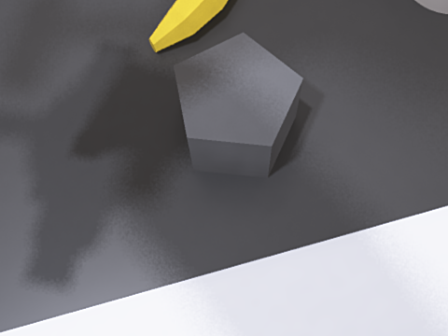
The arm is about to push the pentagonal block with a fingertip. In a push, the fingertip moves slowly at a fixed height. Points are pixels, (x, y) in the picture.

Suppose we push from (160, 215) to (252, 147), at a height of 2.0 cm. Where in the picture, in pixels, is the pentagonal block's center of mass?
(236, 110)

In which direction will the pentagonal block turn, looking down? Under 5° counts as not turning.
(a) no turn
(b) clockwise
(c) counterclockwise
c
